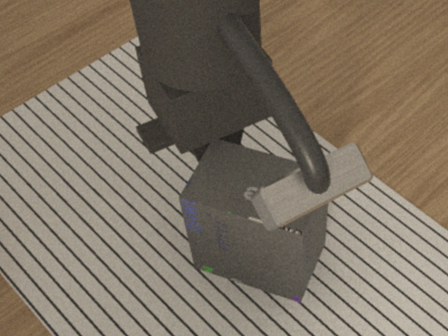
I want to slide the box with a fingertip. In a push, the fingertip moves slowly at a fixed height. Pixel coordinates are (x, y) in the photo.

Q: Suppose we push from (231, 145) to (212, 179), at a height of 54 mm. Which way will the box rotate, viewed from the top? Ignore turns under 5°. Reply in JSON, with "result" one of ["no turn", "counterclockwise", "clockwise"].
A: {"result": "counterclockwise"}
